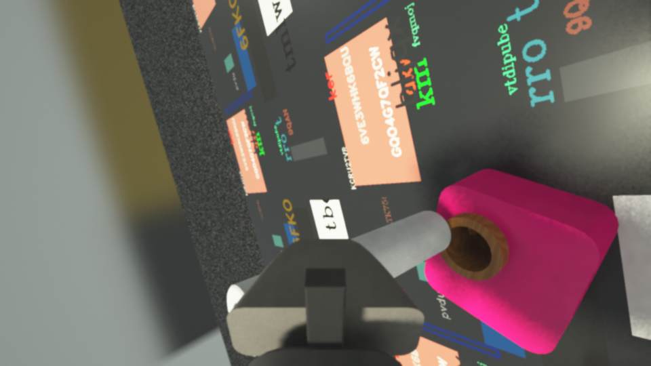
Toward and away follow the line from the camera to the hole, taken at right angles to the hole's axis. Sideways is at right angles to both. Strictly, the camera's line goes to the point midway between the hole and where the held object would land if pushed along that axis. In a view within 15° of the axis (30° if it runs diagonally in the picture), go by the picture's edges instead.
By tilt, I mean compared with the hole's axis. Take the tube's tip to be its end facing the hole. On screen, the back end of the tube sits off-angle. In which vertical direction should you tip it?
Down
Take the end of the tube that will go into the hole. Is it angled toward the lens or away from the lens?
Away from the lens
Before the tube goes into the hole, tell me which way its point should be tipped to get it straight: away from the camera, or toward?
Toward
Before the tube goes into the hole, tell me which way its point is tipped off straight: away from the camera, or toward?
Away
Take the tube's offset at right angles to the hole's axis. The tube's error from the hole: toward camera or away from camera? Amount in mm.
Away from camera, 9.1 mm.
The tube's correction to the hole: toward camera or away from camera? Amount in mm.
Toward camera, 9.1 mm.
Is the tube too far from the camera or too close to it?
Too far from the camera, by 9.1 mm.
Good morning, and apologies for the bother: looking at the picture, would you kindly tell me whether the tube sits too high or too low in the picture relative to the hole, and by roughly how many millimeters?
Too high, by 17.3 mm
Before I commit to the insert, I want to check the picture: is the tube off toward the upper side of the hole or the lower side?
It's off toward the upper side in the picture.
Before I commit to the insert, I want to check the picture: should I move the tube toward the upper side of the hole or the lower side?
Move it toward the lower side in the picture.
